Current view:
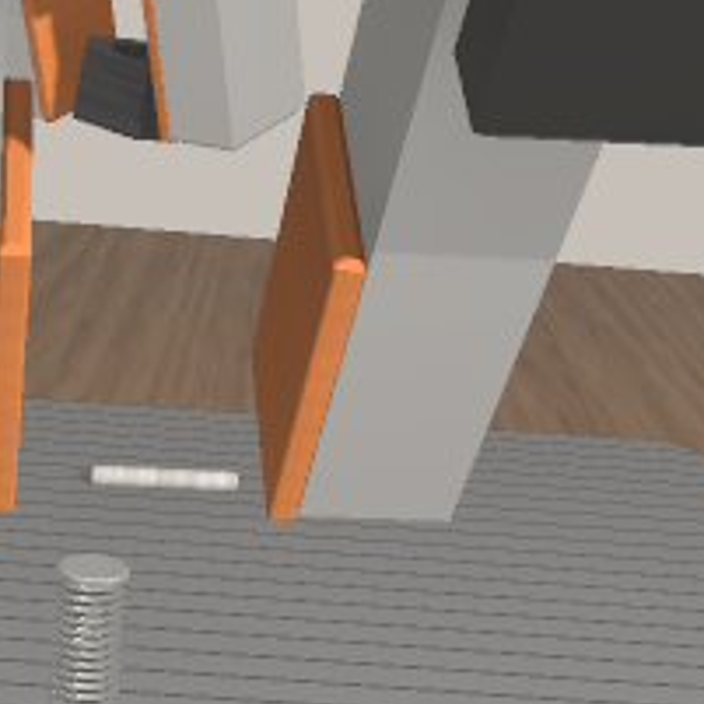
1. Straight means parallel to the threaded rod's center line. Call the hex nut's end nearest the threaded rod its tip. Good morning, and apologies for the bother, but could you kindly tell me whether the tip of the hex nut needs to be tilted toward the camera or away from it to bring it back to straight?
Toward
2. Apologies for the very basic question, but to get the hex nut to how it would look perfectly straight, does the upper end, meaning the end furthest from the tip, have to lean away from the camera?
Yes
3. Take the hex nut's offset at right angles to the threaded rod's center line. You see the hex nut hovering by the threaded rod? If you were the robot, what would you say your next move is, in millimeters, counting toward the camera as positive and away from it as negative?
+2.0 mm
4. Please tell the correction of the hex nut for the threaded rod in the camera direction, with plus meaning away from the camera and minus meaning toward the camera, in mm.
-2.0 mm
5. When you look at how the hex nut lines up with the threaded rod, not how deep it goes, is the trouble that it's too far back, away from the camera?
Yes
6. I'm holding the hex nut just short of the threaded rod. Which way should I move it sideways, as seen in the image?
Left.
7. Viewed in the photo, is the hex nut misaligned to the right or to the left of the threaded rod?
Right
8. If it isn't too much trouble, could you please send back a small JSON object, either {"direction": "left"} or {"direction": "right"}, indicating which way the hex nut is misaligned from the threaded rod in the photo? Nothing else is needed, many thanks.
{"direction": "right"}
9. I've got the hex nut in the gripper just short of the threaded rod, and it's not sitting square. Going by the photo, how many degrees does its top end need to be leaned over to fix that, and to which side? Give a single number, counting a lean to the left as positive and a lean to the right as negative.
7.1°
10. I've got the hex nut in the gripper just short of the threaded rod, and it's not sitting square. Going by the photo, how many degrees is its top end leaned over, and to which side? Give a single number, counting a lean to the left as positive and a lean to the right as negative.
-7.1°
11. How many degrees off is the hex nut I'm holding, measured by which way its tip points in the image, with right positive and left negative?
-7.1°
